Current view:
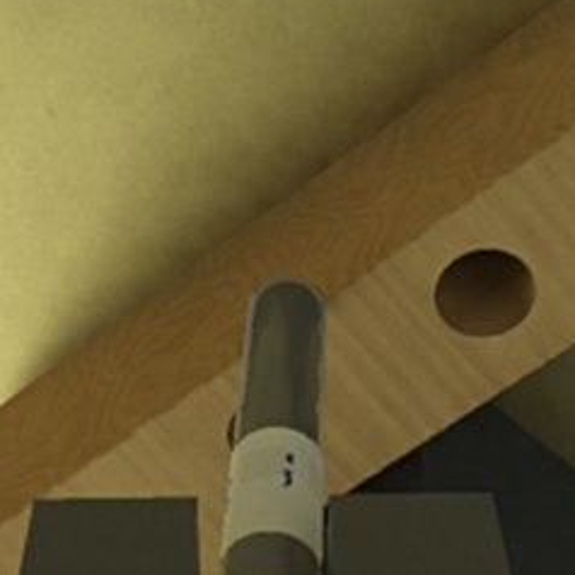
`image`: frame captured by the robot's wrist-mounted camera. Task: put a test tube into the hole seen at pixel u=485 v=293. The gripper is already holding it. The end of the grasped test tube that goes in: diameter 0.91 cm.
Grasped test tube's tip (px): (288, 303)
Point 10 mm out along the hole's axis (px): (497, 338)

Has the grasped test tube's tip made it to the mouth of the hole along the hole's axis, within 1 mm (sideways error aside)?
Yes
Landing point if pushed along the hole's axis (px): (288, 302)
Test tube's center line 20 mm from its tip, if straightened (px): (292, 398)

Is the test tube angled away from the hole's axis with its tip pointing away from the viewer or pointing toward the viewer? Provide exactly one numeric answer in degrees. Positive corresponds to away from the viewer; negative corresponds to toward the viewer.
1

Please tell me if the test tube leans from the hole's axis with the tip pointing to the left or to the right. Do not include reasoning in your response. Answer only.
Right

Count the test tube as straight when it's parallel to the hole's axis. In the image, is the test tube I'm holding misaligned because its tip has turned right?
Yes
